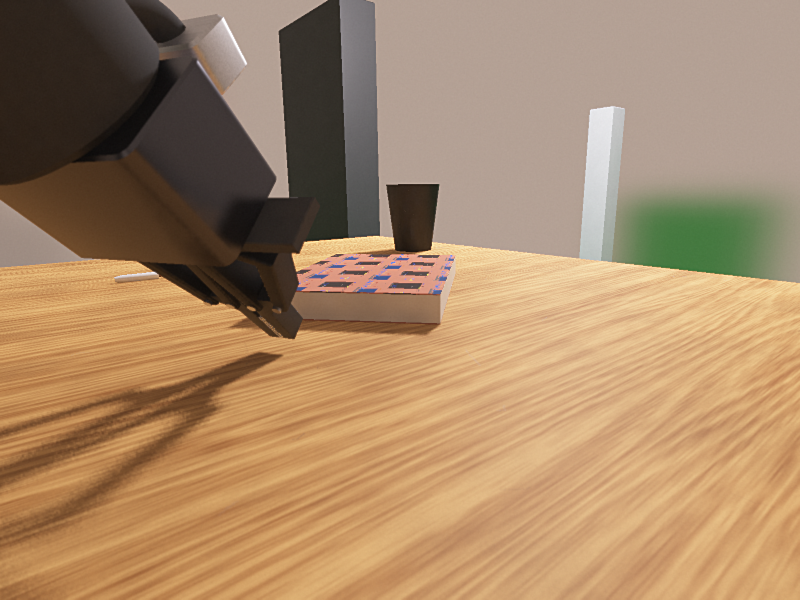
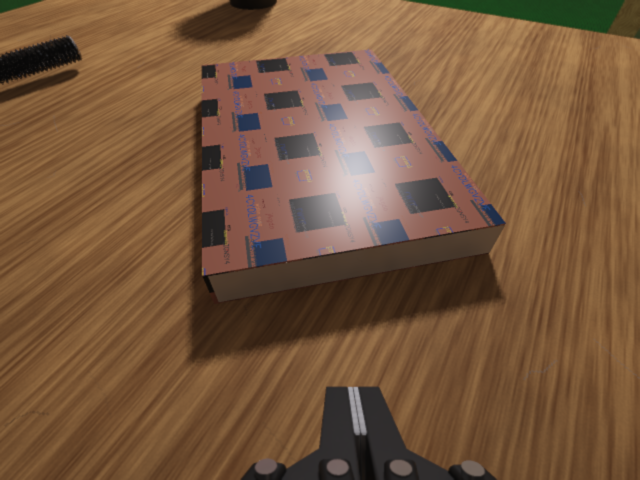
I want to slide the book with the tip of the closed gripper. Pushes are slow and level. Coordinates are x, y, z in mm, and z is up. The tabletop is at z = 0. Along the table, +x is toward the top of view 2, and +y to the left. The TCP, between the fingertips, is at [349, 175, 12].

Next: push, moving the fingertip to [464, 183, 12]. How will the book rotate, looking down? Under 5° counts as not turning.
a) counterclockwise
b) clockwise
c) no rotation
c

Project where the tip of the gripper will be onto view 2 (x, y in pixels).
[325, 179]

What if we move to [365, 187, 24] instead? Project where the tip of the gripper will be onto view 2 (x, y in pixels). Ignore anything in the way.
[315, 344]
